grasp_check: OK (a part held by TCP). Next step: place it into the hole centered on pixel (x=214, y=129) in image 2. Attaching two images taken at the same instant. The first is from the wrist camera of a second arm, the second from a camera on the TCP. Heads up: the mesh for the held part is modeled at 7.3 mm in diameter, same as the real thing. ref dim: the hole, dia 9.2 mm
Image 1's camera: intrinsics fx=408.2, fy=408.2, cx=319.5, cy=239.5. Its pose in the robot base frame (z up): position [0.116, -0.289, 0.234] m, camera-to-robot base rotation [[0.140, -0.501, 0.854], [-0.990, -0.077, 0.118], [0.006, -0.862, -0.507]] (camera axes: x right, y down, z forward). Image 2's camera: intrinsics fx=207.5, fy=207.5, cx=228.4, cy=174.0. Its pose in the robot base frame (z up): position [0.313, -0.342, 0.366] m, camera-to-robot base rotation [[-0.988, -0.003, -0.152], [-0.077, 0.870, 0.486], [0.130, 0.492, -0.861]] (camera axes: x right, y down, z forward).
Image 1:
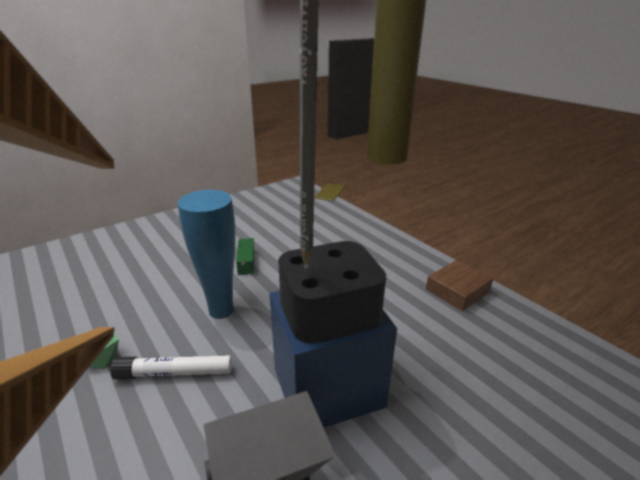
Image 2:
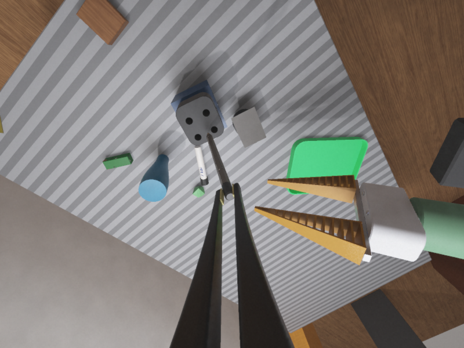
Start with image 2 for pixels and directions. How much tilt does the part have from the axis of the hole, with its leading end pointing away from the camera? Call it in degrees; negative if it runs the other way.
1
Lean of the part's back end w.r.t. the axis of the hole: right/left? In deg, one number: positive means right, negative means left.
4
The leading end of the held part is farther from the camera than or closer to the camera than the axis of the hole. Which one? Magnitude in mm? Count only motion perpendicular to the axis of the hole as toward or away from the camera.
Farther, 1.7 mm
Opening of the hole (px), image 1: [310, 283]
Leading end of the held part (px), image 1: [306, 269]
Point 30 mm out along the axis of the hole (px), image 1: [309, 234]
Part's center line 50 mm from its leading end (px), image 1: [307, 188]
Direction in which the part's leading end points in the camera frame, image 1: [-0.03, 0.83, 0.56]
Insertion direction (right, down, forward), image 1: [-0.01, 0.86, 0.51]
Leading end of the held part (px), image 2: [207, 132]
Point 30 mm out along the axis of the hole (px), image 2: [216, 137]
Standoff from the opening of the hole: 2.9 mm
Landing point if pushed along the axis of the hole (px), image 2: [207, 132]
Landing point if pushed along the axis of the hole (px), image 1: [306, 273]
